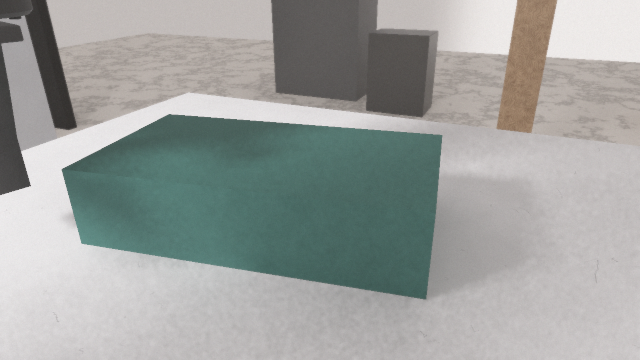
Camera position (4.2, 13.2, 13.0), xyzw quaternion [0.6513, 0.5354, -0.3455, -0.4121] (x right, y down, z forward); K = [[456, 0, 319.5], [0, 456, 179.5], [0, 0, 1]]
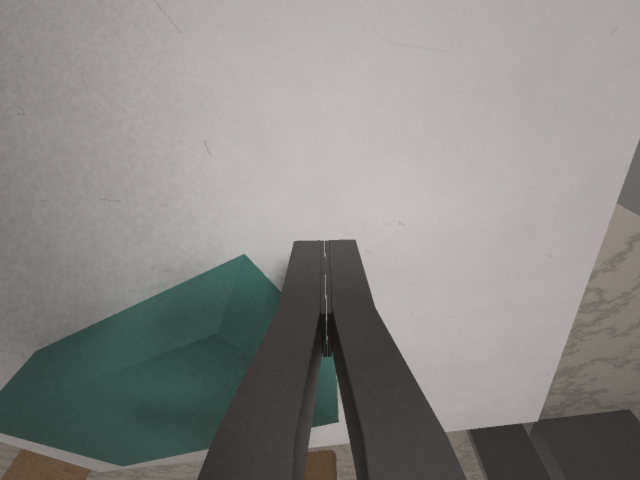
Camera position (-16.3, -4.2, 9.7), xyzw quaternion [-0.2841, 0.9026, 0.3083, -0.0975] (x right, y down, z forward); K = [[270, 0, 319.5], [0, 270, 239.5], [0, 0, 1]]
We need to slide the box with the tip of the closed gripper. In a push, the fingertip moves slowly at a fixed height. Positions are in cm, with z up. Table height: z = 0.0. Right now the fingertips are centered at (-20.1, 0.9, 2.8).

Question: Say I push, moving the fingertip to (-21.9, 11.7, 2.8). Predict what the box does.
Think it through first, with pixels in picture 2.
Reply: The push goes from (325, 262) to (240, 389).
In picture 2, it goes mostly down.
The center of mass is at (170, 382). Projected to the push's height, it's at (165, 393).
The push's line passes right of the center of mass.
Pushing down, right of the center of mass, turns it clockwise.
Answer: It slides, and turns clockwise by about 15° (seen from above).
